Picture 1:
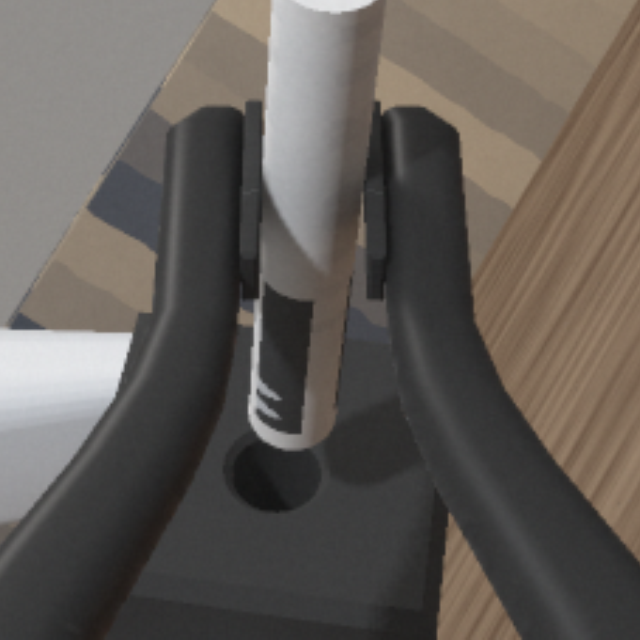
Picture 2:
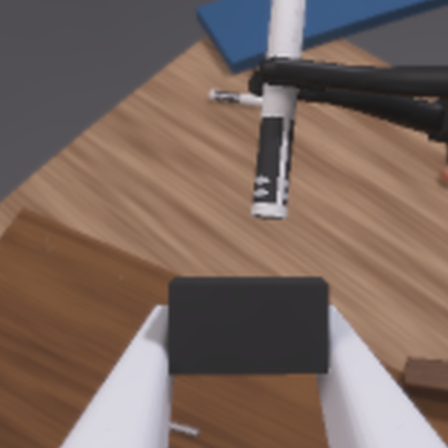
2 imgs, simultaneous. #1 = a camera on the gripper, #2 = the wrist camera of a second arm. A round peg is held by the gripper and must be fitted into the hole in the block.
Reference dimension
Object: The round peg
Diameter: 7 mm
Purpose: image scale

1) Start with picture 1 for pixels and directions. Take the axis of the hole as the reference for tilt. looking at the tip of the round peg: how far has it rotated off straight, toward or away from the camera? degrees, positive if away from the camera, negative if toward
+6°
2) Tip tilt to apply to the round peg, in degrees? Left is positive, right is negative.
-2°
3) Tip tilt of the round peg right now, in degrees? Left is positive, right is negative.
+2°
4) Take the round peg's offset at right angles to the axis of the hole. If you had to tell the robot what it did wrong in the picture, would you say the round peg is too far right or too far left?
I'd say it's too far right.
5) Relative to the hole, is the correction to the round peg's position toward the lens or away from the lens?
Away from the lens
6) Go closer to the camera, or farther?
Farther.
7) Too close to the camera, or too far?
Too close.
